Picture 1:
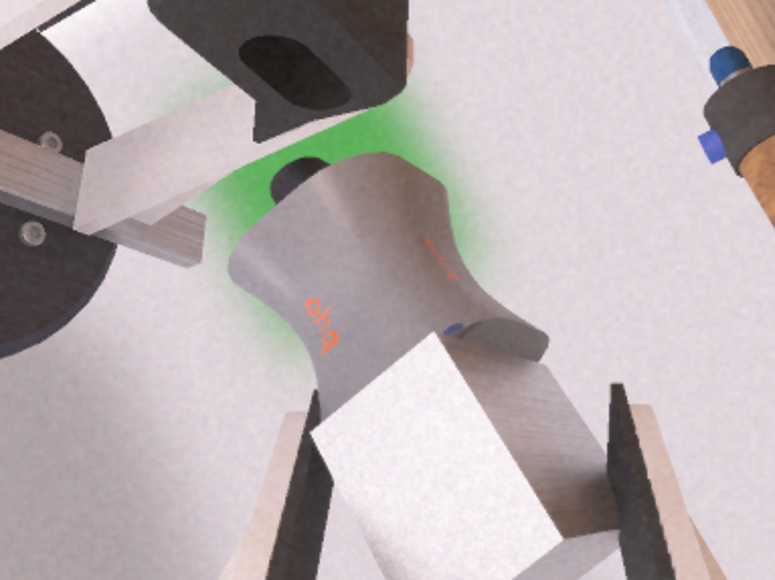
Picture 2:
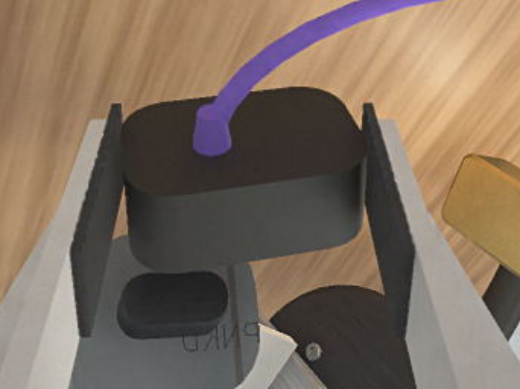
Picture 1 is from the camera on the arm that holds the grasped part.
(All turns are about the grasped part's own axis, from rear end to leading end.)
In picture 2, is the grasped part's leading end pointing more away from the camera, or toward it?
Toward
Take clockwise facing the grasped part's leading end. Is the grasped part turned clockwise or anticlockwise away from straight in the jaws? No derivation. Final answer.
Clockwise
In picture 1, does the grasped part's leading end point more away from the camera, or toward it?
Away
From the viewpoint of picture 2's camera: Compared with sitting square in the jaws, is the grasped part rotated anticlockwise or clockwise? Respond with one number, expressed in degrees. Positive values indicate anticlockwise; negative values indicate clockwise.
-28
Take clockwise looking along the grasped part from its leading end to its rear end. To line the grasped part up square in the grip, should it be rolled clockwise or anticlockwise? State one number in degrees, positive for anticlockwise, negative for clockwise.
+28
